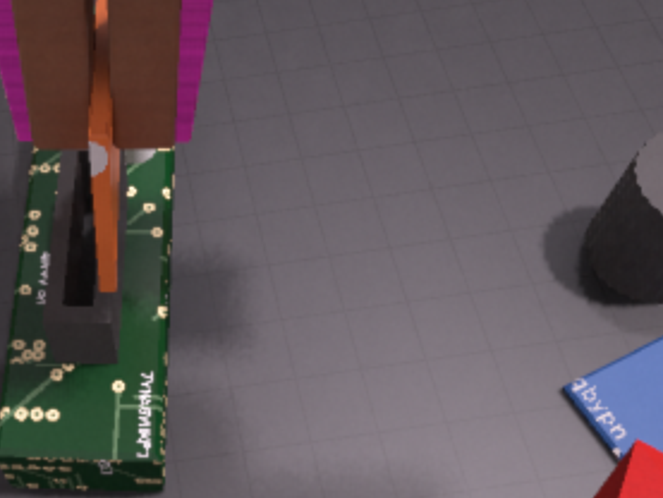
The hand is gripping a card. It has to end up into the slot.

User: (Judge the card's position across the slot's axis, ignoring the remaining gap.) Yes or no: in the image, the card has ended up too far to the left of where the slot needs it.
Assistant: No

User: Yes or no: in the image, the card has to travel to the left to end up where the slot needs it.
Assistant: Yes

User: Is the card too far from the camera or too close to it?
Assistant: Too close to the camera, by 1.4 mm.

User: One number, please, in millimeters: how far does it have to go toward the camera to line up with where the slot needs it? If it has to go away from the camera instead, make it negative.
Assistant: -1.4 mm

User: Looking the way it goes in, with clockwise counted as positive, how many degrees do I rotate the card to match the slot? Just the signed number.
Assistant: +2

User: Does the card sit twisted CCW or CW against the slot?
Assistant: It sits twisted 2° CCW.

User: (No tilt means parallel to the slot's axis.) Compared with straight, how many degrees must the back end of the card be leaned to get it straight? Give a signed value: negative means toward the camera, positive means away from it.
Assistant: -3°

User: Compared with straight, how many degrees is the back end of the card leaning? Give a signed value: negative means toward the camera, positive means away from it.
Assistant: +3°

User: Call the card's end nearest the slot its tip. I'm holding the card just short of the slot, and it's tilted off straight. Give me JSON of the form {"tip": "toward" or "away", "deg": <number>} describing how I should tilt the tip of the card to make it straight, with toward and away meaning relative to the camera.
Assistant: {"tip": "away", "deg": 3}

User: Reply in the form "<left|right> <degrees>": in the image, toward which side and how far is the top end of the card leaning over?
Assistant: right 3

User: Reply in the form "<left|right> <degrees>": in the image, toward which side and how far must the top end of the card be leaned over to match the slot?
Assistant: left 3
